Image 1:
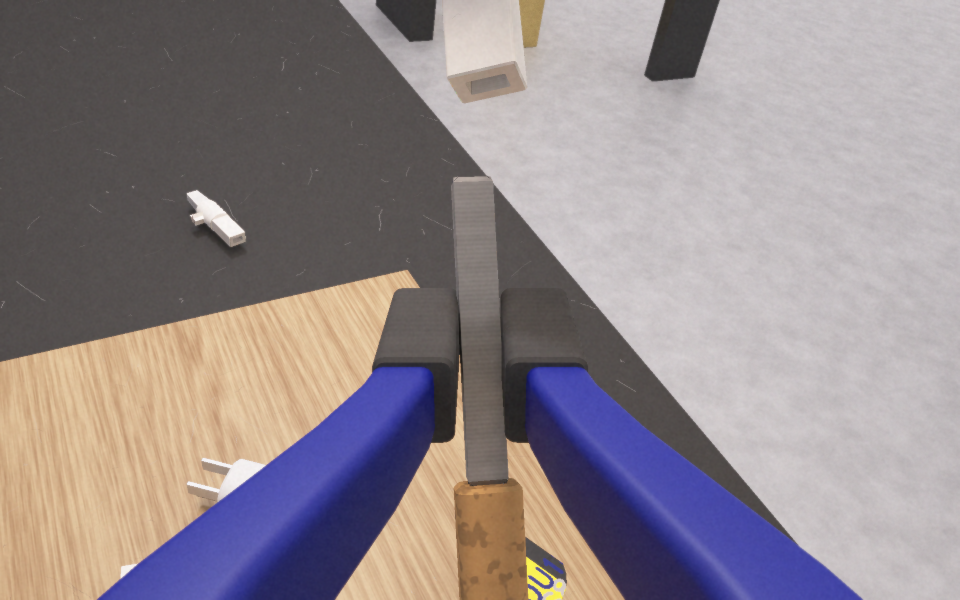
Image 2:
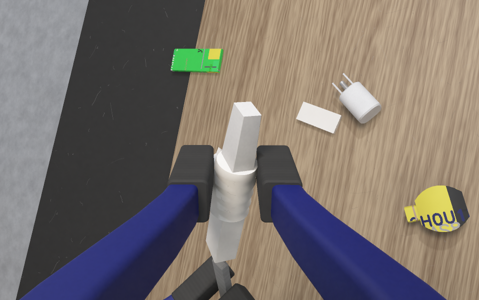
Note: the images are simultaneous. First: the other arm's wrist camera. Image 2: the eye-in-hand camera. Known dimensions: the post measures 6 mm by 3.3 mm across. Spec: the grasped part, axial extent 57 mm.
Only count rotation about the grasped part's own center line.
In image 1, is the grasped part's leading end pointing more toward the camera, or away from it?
toward
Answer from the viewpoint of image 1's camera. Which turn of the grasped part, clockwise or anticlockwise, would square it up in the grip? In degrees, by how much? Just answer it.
anticlockwise, 21 degrees
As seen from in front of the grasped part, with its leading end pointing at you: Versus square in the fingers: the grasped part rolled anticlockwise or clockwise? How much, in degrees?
clockwise, 21 degrees
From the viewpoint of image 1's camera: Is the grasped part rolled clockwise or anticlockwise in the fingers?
clockwise
